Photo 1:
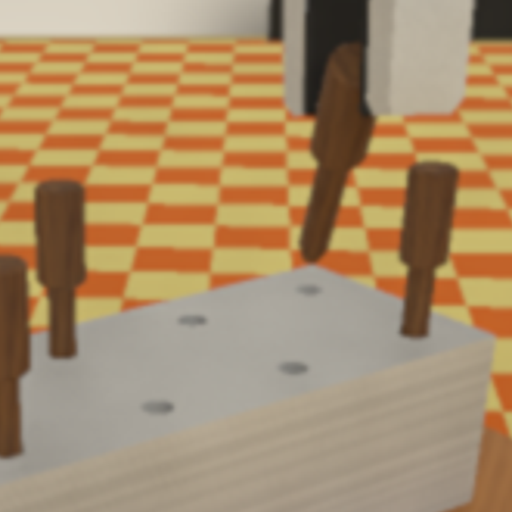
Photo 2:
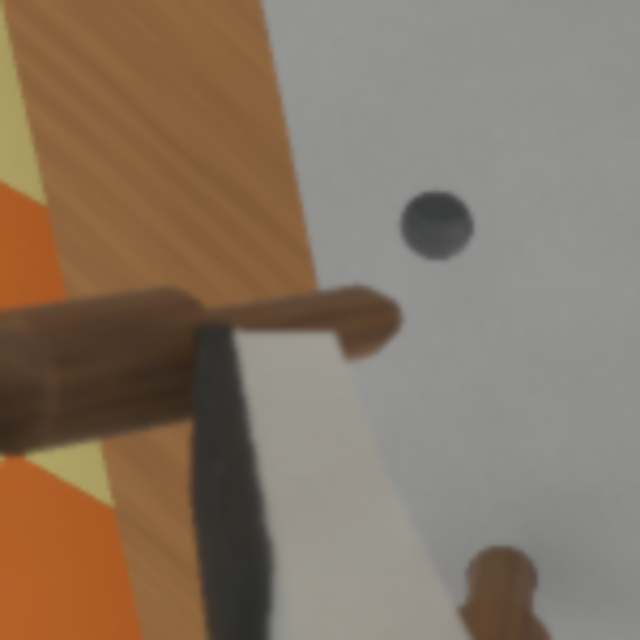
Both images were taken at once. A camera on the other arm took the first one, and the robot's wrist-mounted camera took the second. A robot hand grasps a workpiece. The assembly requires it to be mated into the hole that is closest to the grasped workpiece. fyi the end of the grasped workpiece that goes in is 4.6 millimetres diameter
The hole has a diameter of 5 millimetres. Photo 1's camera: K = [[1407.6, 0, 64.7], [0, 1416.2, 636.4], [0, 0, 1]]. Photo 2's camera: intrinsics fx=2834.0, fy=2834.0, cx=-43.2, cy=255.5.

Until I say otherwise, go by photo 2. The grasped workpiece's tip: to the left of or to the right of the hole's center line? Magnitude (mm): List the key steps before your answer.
Tip at (384, 317), hole at (436, 225)
Gap along the axis ≈ 18.1 mm
Pushed straight in, it lands at (406, 232)
Its miss has a component of 27.3 px to the left
Scale that way ≈ 14.88 px/mm
Offset = 27.3 / 14.88 = 1.8 mm
Final answer: 1.8 mm left
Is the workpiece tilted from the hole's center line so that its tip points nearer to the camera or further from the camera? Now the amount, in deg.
3° further
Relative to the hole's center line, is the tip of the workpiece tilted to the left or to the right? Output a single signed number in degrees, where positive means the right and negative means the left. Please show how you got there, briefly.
Tip at (384, 317)
30 mm back along its center line: (70, 372)
If it were straight, that would be at (336, 499)
The difference has a component of 292.7 px to the left
At about 18.77 px/mm, that's 292.7 / 18.77 = 15.6 mm
Its tail end leans asin(15.6 / 30) = 31° that way, so its tip points to the right
Final answer: +31
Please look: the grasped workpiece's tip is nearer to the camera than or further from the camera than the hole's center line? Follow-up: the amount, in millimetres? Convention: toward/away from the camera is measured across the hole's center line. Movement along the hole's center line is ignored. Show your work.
Photo 2: tip at (384, 317), hole at (436, 225)
Photo 1: tip at (310, 257), hole at (292, 368)
Let g be the gap along the axis, d the offset away from photo 2's camera, and s the offset to the right in photo 2
s ≈ -1.8 mm
In photo 2 it looks 6.2 mm out along the axis: 0.3 g + 0.95 d + 0.02 s = 6.2
In photo 1 it looks 16.3 mm out along the axis: 0.93 g + 0.12 d + 0.35 s = 16.3
Solving: g = 18.1 mm, d = 0.9 mm
Final answer: 0.9 mm further
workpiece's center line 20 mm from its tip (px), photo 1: (336, 157)
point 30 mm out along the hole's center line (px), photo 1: (306, 172)
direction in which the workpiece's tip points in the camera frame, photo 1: [-0.02, 0.44, 0.90]
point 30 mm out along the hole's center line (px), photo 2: (402, 375)
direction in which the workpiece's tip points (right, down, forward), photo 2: [0.68, -0.08, 0.73]
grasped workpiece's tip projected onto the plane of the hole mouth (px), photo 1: (302, 372)
